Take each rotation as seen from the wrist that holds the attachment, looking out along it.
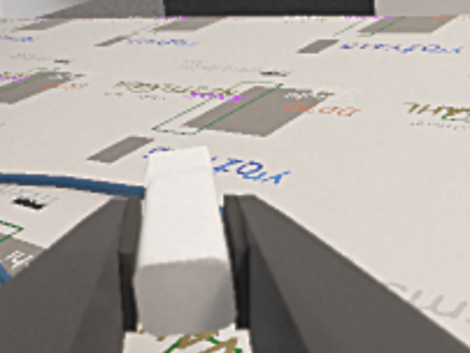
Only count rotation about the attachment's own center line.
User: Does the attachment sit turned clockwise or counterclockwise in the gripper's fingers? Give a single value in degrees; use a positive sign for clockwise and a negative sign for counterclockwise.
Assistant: -6
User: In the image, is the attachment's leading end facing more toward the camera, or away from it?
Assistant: Away
